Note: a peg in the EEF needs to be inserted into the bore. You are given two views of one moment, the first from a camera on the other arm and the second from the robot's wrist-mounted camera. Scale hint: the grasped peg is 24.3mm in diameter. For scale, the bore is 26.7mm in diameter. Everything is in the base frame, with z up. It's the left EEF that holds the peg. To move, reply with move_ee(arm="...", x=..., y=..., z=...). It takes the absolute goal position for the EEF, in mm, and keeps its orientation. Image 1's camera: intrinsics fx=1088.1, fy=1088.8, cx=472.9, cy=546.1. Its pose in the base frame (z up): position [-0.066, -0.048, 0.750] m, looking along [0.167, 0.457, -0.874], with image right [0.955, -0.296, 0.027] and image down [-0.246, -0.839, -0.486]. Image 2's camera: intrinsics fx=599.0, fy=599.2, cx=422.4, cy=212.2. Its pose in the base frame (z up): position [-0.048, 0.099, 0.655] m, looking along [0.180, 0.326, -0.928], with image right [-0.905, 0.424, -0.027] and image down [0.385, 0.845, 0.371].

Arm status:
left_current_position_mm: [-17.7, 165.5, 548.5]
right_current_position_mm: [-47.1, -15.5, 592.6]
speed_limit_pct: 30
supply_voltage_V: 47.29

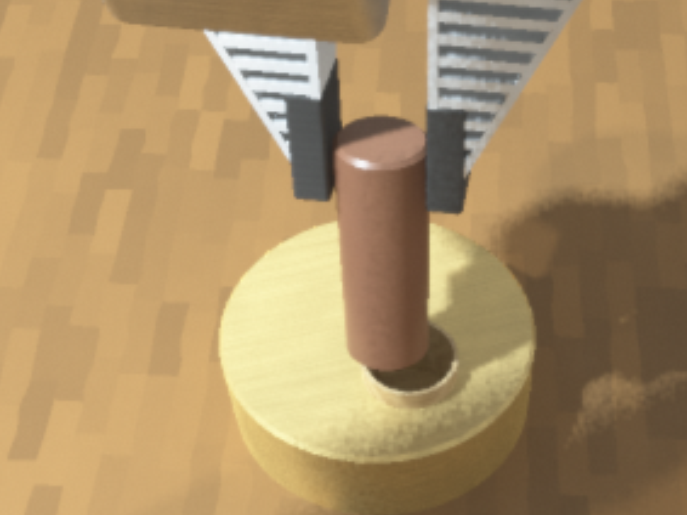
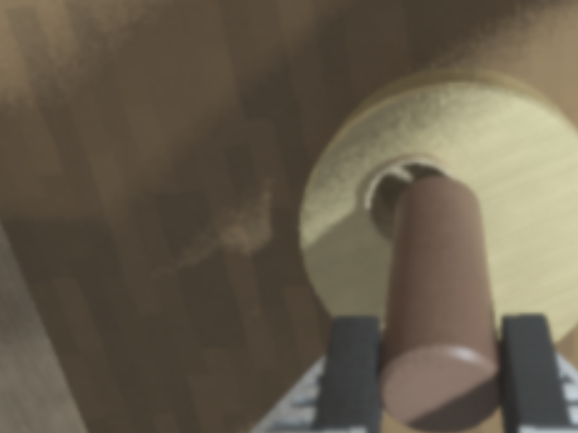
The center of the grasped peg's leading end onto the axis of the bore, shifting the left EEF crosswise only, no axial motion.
move_ee(arm="left", x=-11.9, y=162.9, z=548.5)
